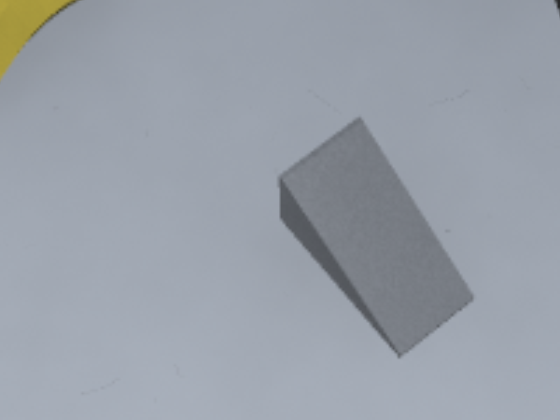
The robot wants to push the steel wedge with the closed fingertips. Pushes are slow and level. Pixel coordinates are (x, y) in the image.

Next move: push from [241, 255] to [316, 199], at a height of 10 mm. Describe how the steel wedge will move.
It slides, and turns clockwise by about 30° (seen from above).

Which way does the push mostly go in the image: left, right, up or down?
right
